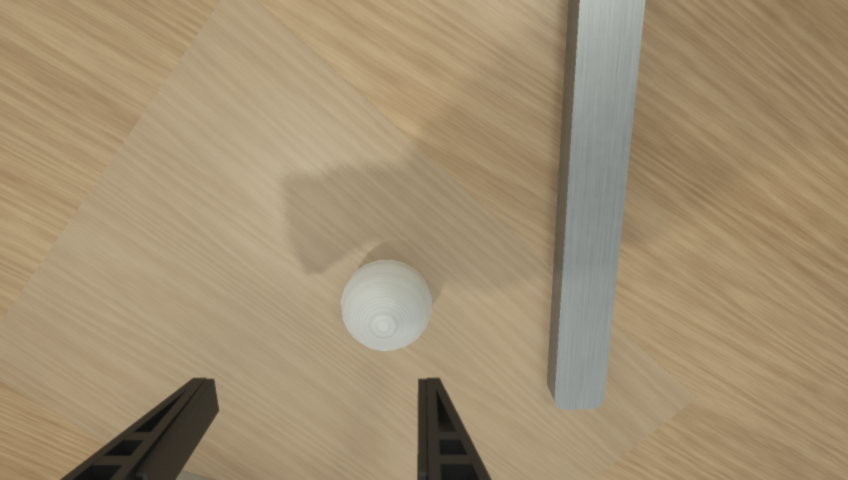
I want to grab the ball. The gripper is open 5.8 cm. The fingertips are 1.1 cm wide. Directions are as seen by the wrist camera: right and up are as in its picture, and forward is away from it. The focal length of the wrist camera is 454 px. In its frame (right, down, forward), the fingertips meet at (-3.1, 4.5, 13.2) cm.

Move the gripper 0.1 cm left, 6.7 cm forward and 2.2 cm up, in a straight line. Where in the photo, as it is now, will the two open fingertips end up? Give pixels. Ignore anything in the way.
(286, 292) and (418, 292)

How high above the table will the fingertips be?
0.5 cm

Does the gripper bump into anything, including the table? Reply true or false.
true

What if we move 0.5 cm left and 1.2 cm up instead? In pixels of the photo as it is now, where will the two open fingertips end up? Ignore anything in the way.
(200, 353) and (401, 353)

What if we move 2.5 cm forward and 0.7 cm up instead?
(250, 350) and (418, 350)
